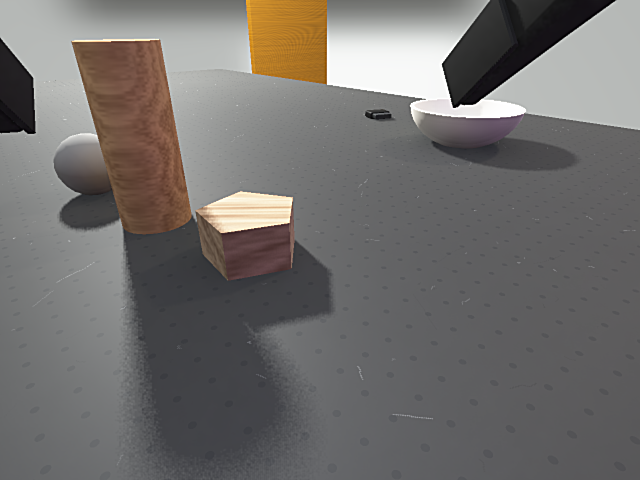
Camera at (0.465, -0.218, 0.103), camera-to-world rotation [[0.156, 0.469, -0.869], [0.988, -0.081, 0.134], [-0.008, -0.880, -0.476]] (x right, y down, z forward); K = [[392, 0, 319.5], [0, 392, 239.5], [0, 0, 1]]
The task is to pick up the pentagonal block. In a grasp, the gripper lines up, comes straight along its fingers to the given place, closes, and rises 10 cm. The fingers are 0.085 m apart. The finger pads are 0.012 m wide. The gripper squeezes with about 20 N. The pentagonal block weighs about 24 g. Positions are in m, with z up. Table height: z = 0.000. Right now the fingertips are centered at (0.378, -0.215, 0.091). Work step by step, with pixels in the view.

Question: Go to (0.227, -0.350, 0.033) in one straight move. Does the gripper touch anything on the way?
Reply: Path of the gripper's tip: (264, 94) to (24, 171)
Height above the table: 0.091 m to 0.033 m
After 0.165 m, a finger hits the cylinder at (139, 147).
Answer: Yes
